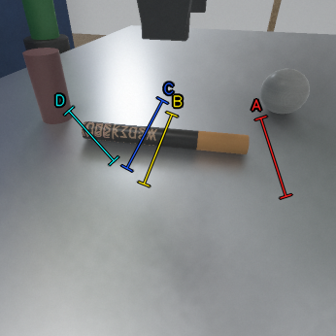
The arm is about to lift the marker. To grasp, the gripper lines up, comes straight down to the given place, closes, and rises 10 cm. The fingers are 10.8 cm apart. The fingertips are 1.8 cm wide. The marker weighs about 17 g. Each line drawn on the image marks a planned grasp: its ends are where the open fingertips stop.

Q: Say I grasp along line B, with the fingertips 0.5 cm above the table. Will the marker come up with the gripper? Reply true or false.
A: true
